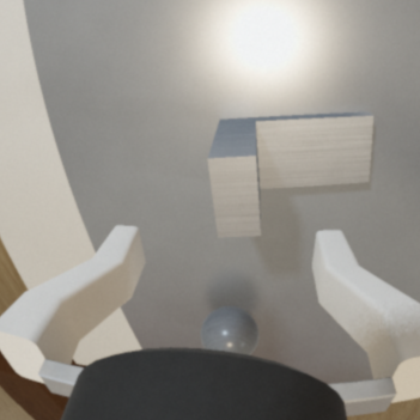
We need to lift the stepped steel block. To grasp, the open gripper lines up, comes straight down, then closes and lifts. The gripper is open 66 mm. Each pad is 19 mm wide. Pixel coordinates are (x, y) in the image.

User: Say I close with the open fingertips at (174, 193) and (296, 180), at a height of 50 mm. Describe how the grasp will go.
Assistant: It's held firmly, and lifts cleanly.
